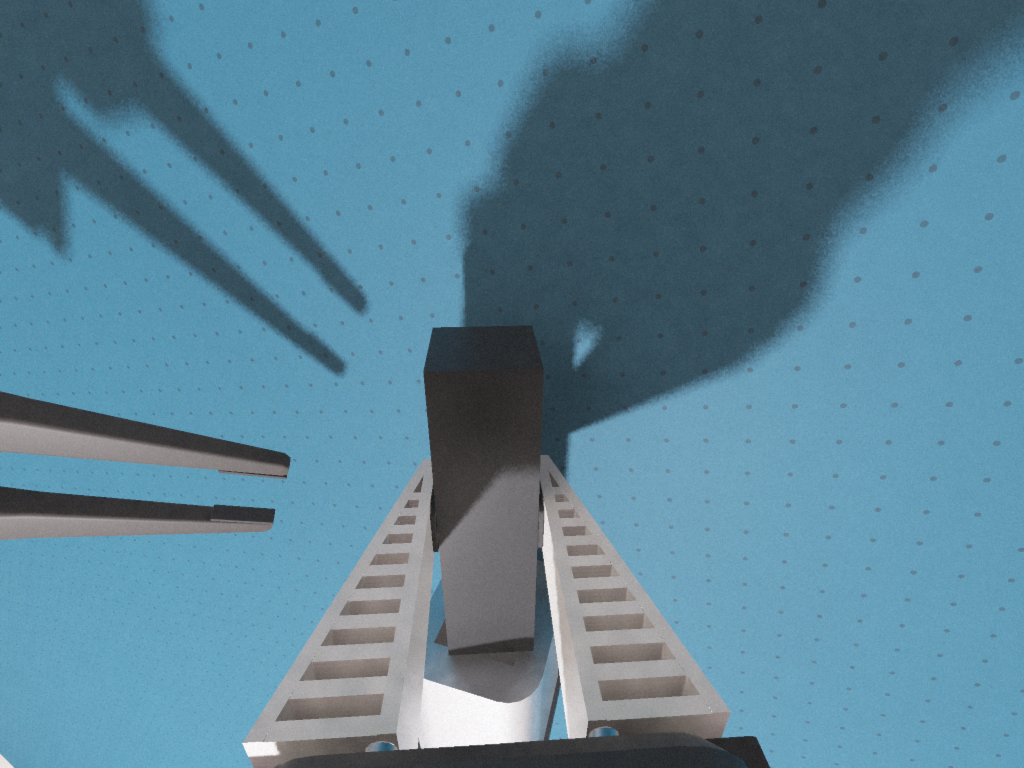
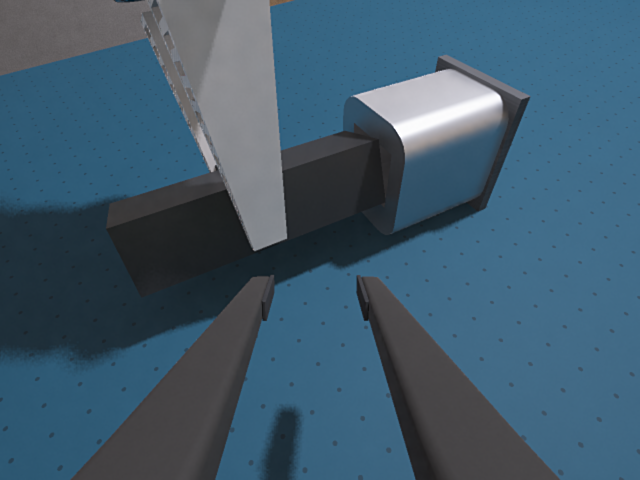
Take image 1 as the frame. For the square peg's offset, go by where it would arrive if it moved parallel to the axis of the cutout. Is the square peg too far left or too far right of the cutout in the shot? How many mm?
Right, 1.2 mm
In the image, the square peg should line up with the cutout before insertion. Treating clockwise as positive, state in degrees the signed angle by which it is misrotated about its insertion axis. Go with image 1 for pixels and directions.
-20°
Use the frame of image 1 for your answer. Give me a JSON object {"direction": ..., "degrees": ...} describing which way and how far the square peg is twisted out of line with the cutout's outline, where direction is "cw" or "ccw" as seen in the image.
{"direction": "ccw", "degrees": 20}
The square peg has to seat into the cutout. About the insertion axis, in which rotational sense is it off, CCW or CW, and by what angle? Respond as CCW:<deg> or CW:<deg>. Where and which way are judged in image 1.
CCW:20
